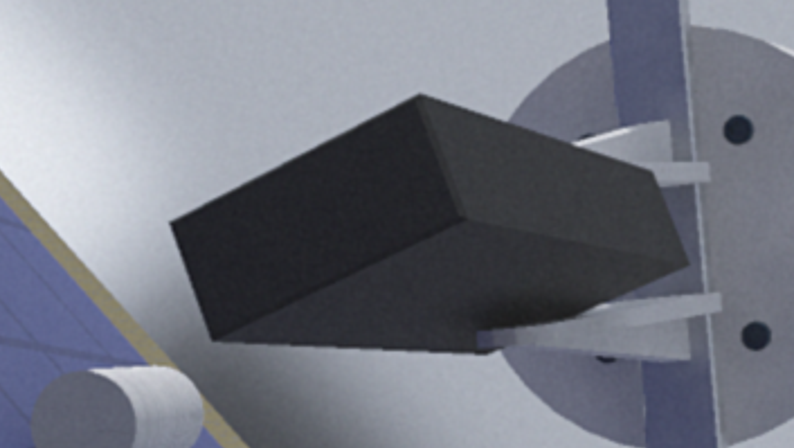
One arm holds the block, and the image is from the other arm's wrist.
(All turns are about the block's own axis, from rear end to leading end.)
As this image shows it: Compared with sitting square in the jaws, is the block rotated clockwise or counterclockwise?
counterclockwise
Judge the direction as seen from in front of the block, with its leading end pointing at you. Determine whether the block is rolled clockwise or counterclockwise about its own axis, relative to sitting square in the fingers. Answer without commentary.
counterclockwise
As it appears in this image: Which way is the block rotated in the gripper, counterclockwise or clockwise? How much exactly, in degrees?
counterclockwise, 18°
